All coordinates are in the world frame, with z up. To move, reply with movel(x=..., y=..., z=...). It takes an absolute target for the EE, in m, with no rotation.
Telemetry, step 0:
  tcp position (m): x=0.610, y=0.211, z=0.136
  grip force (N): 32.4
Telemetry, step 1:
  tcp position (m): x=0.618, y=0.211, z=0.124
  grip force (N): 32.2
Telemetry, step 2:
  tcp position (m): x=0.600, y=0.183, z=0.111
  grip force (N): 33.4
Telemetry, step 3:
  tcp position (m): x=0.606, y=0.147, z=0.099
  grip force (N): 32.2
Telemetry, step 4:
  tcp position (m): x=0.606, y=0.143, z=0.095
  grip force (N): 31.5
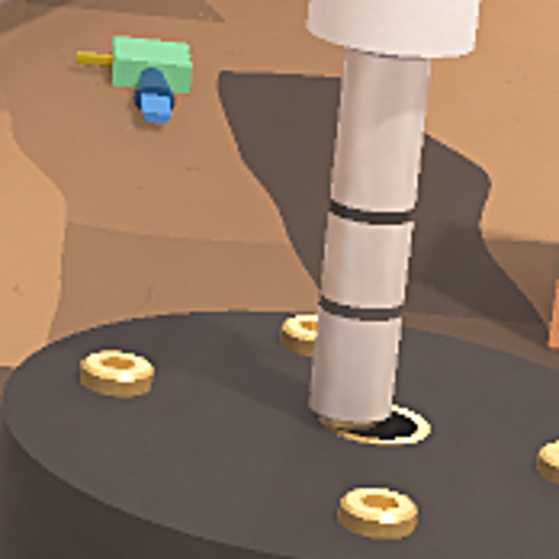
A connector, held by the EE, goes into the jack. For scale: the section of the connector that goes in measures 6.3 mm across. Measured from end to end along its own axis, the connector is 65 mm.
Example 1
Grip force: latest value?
31.5 N
